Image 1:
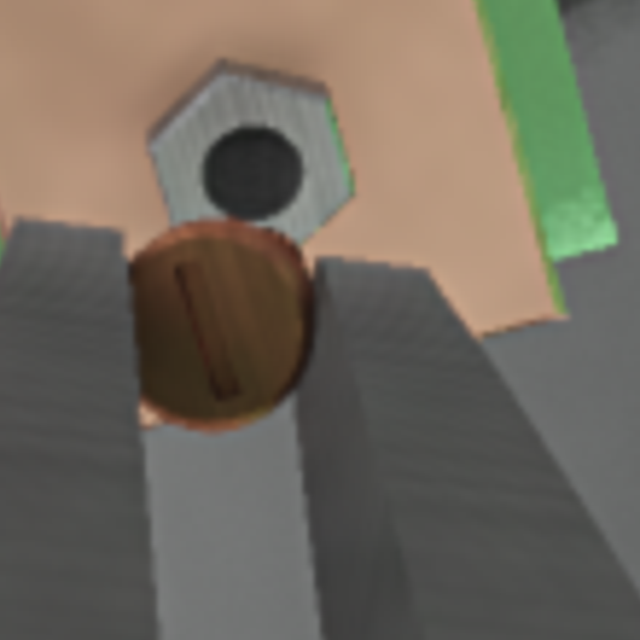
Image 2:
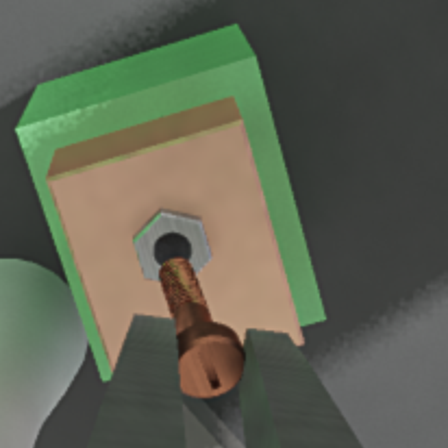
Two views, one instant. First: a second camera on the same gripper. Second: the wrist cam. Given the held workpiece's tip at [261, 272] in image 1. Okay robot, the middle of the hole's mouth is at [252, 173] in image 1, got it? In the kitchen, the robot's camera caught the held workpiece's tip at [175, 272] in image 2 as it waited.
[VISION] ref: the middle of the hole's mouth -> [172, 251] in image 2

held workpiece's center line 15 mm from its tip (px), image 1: [231, 304]
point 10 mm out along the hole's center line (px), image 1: [261, 230]
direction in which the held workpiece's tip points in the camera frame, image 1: [0.18, -0.11, 0.98]
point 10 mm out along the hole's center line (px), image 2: [173, 269]
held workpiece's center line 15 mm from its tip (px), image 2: [194, 326]
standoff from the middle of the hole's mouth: 14.6 mm
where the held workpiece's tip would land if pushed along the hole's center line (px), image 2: [173, 245]
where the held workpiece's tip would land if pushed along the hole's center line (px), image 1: [248, 187]
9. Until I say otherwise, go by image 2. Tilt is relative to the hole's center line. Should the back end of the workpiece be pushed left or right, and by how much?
Left, 9°
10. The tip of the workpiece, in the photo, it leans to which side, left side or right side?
left
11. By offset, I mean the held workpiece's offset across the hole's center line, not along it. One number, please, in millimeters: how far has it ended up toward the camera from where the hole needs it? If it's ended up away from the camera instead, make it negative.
+1.0 mm
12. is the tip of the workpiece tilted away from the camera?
no
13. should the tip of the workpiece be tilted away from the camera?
yes
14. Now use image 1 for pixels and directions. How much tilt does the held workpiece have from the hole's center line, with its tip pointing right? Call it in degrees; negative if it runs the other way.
7
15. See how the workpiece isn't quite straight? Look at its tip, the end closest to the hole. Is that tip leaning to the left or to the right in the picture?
Right
